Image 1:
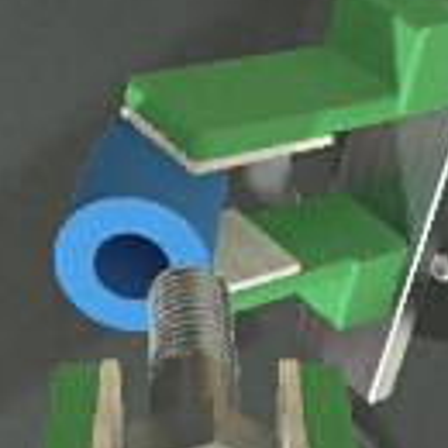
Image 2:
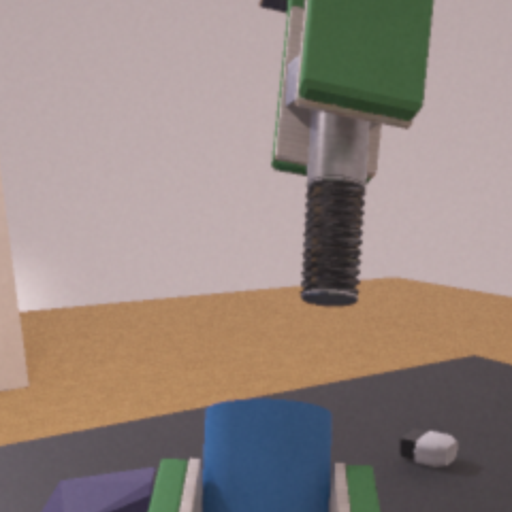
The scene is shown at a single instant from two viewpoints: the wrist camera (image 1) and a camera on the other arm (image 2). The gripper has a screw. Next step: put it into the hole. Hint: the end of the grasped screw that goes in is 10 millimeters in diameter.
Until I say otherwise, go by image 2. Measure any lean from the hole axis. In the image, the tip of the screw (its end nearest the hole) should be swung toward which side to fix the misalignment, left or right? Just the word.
right

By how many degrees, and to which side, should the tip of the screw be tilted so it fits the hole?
2° to the right

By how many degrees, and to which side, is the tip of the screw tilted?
2° to the left

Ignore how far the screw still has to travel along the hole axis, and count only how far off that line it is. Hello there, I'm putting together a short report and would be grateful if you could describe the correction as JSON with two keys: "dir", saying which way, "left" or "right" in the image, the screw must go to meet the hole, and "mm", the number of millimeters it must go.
{"dir": "left", "mm": 9.6}

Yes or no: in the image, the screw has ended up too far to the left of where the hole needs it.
No

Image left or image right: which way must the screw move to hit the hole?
Image left

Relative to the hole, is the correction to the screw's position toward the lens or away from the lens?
Away from the lens

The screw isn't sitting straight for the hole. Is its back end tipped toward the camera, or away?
Toward
